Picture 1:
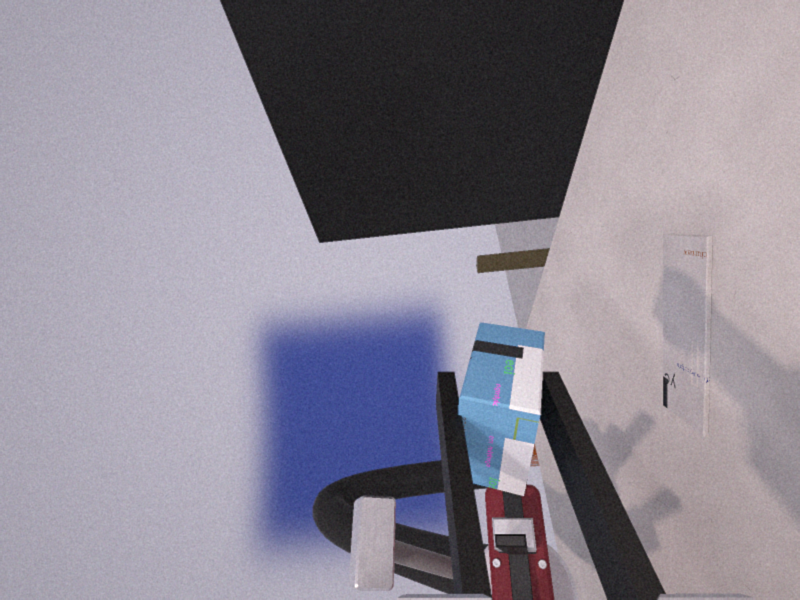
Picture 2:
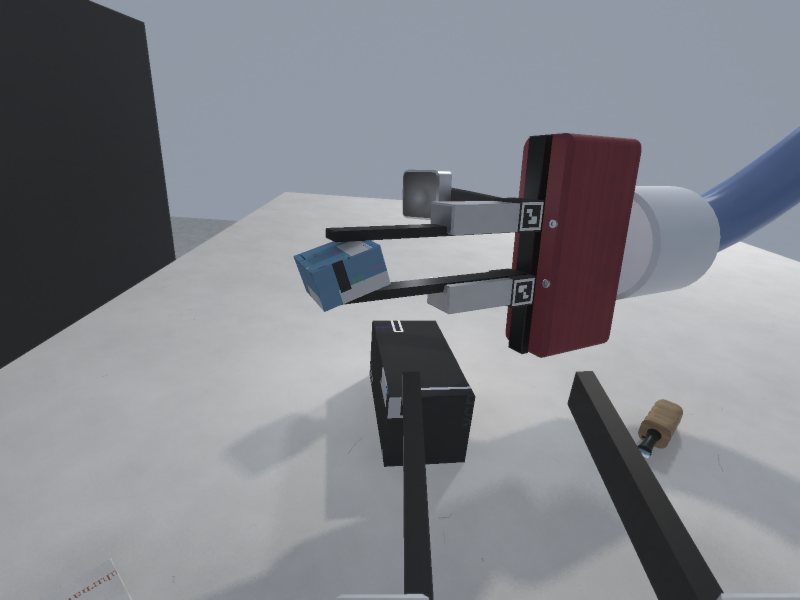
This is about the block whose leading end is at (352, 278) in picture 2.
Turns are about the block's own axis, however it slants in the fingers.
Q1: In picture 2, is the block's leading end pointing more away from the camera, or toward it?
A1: Toward
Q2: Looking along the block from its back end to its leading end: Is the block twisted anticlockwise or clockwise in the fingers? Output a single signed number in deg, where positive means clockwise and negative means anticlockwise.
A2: 18
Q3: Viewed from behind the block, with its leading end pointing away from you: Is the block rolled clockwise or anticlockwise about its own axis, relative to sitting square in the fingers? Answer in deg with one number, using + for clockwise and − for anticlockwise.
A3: 18
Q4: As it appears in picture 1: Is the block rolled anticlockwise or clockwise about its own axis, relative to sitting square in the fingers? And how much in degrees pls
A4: Clockwise, 18 degrees
